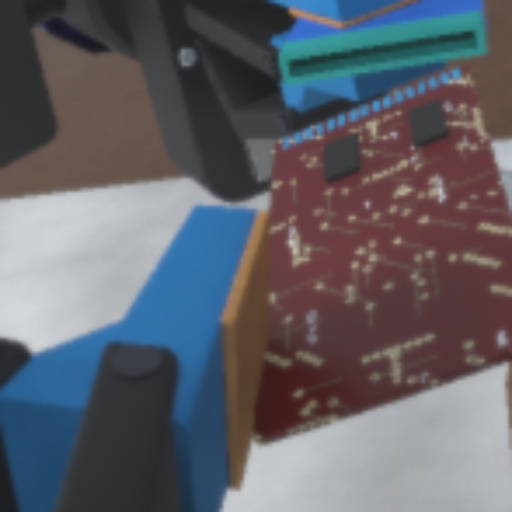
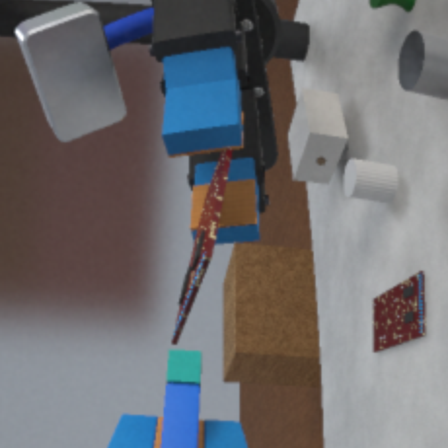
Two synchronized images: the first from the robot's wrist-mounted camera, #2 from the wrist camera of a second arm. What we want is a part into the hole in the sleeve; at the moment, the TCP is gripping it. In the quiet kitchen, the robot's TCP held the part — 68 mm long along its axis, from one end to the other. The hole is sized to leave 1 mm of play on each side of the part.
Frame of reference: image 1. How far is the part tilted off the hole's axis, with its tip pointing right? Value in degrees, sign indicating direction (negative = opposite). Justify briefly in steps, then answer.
Tip at (370, 106)
50 mm back along its center line: (387, 292)
If it were straight, that would be at (333, 263)
The difference has a component of 60.4 px right
At about 8.29 px/mm, that's 60.4 / 8.29 = 7.3 mm
Its back end leans asin(7.3 / 50) = 8° that way, so its tip points left
Final answer: -8
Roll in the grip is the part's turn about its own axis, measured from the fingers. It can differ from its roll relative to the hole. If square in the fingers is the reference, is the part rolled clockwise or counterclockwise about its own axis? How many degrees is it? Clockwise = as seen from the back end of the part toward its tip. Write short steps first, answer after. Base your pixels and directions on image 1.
Across its tip, its midline runs from (276, 145) to (467, 67)
Square in the fingers, that would run from (266, 104) to (473, 109)
So it's rolled about 26° counterclockwise
Final answer: Counterclockwise, 26°
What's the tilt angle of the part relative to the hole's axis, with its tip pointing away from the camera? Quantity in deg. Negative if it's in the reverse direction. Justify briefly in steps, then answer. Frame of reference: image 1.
Tip at (370, 106)
50 mm back along its center line: (387, 292)
If it were straight, that would be at (333, 263)
The difference has a component of 18.2 px farther from the camera
At about 7.0 px/mm, that's 18.2 / 7.0 = 2.6 mm
Its back end leans asin(2.6 / 50) = 3° that way, so its tip points closer to the camera
Final answer: -3
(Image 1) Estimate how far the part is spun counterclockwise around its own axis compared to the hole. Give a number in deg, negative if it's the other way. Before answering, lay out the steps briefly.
Across its tip, its midline runs from (276, 145) to (467, 67)
Matched to the hole, that would run from (269, 127) to (473, 86)
So it's rolled about 12° counterclockwise
Final answer: 12
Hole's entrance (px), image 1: (381, 53)
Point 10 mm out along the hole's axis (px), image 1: (376, 71)
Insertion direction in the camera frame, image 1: [0.07, -0.46, 0.89]
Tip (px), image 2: (189, 304)
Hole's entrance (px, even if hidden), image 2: (182, 396)
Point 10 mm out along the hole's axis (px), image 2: (184, 358)
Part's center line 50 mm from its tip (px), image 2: (213, 192)
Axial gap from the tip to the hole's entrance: 26.1 mm
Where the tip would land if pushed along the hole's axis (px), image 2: (183, 397)
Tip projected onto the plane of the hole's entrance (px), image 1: (383, 55)
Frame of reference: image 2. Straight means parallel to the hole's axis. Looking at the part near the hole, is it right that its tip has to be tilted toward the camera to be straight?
No
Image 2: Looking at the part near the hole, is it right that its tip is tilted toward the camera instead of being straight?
Yes
